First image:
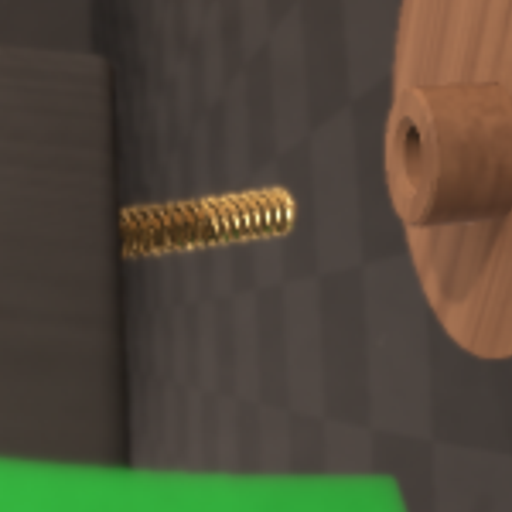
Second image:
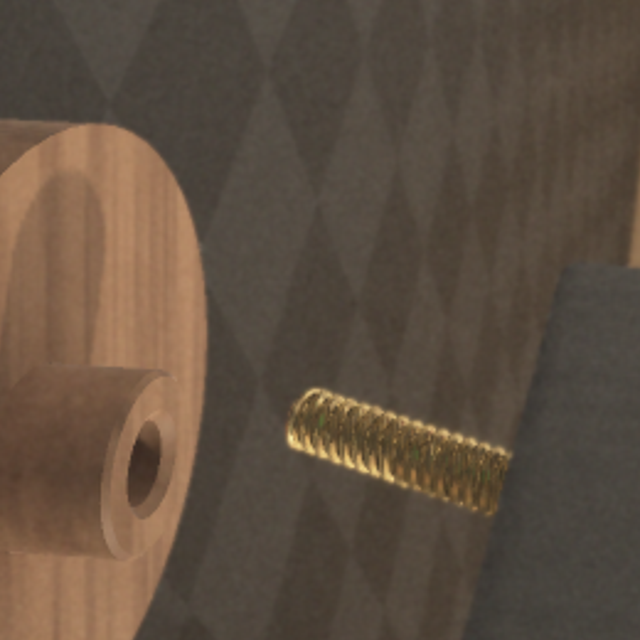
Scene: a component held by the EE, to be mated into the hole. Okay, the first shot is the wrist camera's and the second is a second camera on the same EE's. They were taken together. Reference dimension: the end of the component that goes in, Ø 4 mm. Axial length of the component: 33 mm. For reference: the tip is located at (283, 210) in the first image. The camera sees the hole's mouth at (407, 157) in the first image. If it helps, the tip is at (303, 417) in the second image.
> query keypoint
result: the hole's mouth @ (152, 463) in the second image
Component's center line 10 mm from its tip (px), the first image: (176, 226)
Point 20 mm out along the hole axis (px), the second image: (452, 483)
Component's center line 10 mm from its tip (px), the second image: (436, 462)
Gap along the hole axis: 10.5 mm
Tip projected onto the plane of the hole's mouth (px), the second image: (145, 407)
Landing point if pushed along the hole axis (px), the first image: (402, 204)

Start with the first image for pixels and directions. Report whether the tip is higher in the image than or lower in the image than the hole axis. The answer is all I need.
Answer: Lower

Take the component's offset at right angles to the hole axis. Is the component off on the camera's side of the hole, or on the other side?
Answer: the other side

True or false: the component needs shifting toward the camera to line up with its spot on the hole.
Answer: True

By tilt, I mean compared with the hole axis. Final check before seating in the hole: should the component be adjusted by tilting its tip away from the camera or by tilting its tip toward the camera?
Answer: It should be adjusted by tilting its tip 18° toward the camera.

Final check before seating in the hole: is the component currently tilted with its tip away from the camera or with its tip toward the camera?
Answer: It is tilted with its tip 18° away from the camera.

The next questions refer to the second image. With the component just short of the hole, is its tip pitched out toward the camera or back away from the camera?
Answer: Back away from the camera

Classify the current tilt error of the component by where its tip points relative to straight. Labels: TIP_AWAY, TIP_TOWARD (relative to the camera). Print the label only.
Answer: TIP_AWAY
